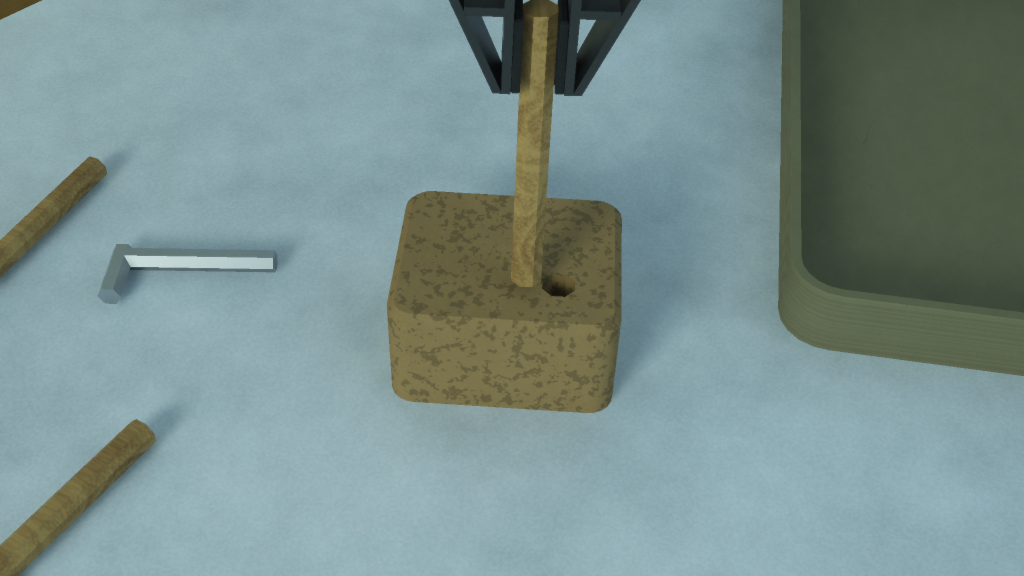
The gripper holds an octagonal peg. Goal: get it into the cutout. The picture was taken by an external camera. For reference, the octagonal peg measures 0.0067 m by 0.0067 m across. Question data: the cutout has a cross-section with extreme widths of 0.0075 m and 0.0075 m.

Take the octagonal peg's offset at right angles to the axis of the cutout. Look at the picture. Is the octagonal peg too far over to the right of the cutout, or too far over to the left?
left
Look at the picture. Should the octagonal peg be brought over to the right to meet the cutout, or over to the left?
right
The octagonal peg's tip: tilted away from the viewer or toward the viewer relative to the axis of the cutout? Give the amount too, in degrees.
2° toward
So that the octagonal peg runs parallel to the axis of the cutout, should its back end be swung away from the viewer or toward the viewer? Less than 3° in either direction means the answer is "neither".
neither
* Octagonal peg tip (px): (526, 277)
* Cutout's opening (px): (558, 284)
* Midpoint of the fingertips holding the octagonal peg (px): (536, 79)
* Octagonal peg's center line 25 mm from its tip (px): (530, 189)
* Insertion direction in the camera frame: [-0.02, 0.72, 0.70]
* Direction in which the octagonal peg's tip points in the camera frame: [-0.03, 0.74, 0.67]
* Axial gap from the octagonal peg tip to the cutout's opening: 2 mm
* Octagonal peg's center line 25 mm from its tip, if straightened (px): (529, 191)
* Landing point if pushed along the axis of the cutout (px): (525, 283)
